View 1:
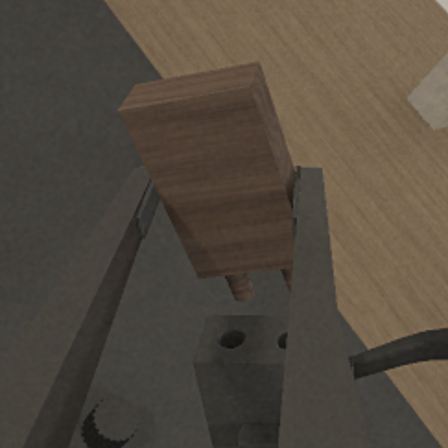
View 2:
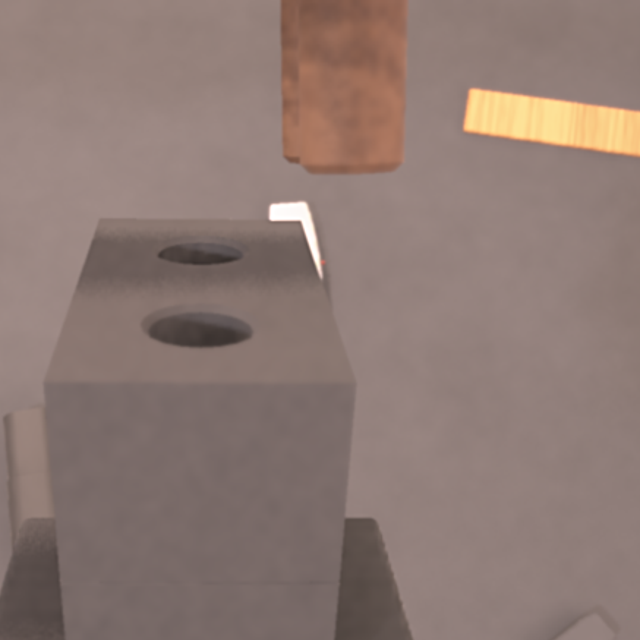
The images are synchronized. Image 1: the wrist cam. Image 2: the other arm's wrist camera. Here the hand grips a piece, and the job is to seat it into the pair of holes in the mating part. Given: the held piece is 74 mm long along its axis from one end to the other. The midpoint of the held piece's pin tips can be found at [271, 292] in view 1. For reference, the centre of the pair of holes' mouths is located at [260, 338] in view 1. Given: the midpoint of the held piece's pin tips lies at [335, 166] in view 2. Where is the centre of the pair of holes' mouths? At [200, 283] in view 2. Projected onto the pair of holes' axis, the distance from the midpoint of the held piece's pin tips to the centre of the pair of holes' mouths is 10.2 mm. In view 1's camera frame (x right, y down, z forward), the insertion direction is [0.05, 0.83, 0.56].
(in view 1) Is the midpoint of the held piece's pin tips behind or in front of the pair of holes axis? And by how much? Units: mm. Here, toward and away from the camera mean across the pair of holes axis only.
behind, 8.9 mm

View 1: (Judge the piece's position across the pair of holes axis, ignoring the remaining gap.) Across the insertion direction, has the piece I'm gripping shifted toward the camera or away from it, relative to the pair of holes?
It has shifted away from the camera.

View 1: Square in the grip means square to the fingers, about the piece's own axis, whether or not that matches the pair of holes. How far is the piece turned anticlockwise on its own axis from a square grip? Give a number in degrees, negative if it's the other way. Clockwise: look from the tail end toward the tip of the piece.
-5

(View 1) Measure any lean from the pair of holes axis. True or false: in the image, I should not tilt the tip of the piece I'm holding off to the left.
False
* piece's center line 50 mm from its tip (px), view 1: [220, 163]
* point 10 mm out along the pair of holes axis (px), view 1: [256, 315]
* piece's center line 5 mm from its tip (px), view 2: [335, 94]
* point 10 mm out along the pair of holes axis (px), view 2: [200, 158]
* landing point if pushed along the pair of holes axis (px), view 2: [326, 297]
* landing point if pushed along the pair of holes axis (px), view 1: [275, 316]

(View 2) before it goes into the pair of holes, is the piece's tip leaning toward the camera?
yes
